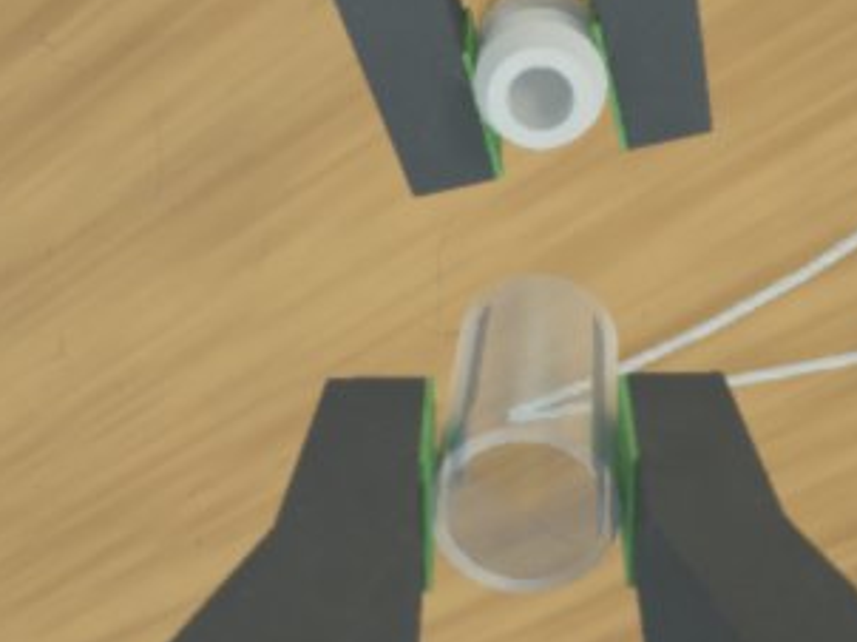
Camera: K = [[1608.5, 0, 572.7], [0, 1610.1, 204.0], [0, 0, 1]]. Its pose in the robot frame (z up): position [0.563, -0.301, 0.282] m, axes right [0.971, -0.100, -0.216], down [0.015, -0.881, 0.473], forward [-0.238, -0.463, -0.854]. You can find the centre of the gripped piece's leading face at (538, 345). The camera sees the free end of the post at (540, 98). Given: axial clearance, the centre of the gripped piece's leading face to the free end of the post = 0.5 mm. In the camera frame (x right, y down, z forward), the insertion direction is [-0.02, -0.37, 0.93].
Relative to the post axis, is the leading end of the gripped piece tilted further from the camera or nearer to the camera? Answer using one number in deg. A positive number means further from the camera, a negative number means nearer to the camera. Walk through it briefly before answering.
Leading end at (538, 345)
30 mm back along its center line: (526, 482)
If it were straight, that would be at (537, 485)
The difference has a component of 2.6 px nearer to the camera
At about 8.96 px/mm, that's 2.6 / 8.96 = 0.3 mm
Its tail end leans asin(0.3 / 30) = 1° that way, so its leading end points further from the camera
Answer: +1
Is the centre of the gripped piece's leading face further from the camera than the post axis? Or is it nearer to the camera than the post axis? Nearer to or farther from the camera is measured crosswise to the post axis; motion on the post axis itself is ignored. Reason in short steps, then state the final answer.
Leading end at (538, 345), post at (540, 98)
Gap along the axis ≈ 0.5 mm
Pushed straight on, it lands at (538, 343)
Its miss has a component of 244.6 px further from the camera
Scale that way ≈ 8.35 px/mm
Offset = 244.6 / 8.35 = 29.3 mm
Answer: Further
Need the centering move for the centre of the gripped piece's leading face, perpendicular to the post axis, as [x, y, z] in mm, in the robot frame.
[2.6, 29.0, -3.7]
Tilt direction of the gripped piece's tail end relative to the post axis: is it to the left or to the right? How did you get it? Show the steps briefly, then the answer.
Leading end at (538, 345)
30 mm back along its center line: (526, 482)
If it were straight, that would be at (537, 485)
The difference has a component of 10.5 px to the left
At about 10.35 px/mm, that's 10.5 / 10.35 = 1.0 mm
Its tail end leans asin(1.0 / 30) = 2° that way, so its leading end points to the right
Answer: Left
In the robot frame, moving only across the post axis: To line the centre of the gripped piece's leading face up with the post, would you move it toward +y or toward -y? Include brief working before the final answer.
Move to the right ≈ 0.1 mm, along [0.97, -0.12, -0.23]
Move further from the camera ≈ -29.3 mm, along [-0.09, -0.99, 0.13]
y: 0.1 × -0.12 + -29.3 × -0.99 = 29.0 mm
Answer: +y
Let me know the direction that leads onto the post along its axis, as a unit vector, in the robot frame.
[-0.24, -0.10, -0.96]
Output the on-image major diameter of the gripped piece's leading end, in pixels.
158
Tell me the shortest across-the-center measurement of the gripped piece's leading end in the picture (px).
141
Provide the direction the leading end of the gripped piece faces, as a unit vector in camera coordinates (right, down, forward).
[0.02, -0.36, 0.93]
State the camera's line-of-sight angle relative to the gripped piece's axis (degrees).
26
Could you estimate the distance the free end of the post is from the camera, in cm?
17.3 cm
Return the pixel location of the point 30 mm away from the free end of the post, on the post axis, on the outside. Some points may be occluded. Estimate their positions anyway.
(539, 201)
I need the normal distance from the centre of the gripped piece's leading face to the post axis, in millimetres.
29.3
